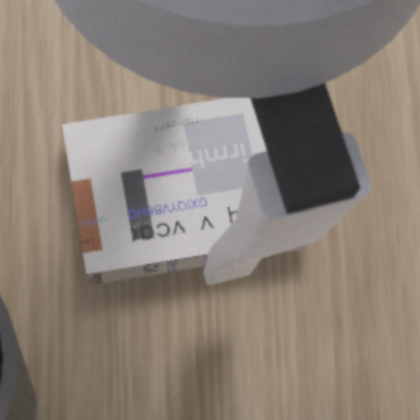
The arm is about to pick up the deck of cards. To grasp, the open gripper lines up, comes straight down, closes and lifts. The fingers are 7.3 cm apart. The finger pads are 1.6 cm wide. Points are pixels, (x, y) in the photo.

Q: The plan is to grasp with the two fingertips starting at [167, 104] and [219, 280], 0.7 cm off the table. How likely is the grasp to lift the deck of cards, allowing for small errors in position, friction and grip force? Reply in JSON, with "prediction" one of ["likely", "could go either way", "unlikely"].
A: {"prediction": "likely"}
